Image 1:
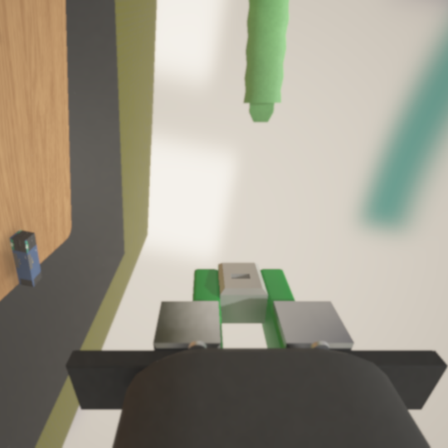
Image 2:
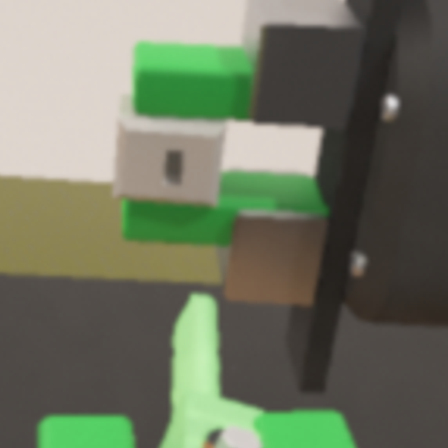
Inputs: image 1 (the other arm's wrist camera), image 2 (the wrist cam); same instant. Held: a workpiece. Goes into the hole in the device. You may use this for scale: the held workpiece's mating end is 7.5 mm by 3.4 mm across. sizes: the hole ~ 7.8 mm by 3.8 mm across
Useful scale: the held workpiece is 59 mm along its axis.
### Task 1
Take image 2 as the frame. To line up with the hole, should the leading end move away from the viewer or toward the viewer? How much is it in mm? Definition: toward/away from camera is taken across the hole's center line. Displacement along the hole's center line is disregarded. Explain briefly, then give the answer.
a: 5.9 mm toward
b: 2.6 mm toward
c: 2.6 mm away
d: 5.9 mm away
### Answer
Image 2: leading end at (195, 308), hole at (173, 167)
Image 1: leading end at (260, 122), hole at (240, 276)
Let g be the gap along the axis, d the offset away from image 2's camera, and s the offset to the right in image 2
s ≈ 3.5 mm
In image 2 it looks 21.5 mm out along the axis: 0.4 g + 0.92 d - 0.02 s = 21.5
In image 1 it looks 48.1 mm out along the axis: 0.83 g - 0.14 d - 0.55 s = 48.1
Solving: g = 59.8 mm, d = -2.6 mm
Final answer: c
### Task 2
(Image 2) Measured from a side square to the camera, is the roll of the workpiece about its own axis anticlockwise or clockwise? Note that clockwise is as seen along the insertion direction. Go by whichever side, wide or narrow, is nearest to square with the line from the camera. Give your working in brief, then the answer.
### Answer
Across its leading end, its midline runs from (188, 306) to (201, 310)
Square to the camera, that would run from (188, 308) to (201, 308)
So it's rolled about 19° clockwise
Final answer: clockwise
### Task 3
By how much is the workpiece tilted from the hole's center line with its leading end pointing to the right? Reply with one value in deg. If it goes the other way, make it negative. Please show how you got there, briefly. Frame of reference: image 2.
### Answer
Leading end at (195, 308)
30 mm back along its center line: (195, 430)
If it were straight, that would be at (198, 429)
The difference has a component of 2.9 px to the left
At about 7.87 px/mm, that's 2.9 / 7.87 = 0.4 mm
Its back end leans asin(0.4 / 30) = 1° that way, so its leading end points to the right
Final answer: +1
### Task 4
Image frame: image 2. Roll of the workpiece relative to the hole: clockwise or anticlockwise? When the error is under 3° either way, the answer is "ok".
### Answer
clockwise
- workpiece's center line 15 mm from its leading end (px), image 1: (264, 67)
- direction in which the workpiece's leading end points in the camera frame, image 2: [0.13, -0.47, 0.87]
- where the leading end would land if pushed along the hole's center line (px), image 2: (190, 156)
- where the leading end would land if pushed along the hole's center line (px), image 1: (248, 280)
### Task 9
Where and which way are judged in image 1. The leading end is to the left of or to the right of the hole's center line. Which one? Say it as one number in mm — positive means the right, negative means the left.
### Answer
+3.4
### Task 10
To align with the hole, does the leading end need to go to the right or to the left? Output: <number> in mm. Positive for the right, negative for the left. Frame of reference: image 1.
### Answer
-3.4
